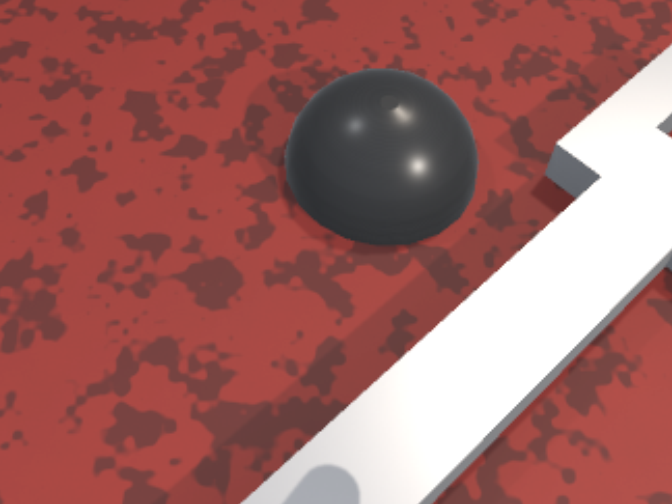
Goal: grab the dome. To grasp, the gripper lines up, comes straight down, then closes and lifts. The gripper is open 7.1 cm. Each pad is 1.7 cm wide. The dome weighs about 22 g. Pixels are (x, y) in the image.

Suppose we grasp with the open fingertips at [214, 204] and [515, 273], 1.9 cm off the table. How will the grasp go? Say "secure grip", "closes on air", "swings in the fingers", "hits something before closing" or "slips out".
closes on air
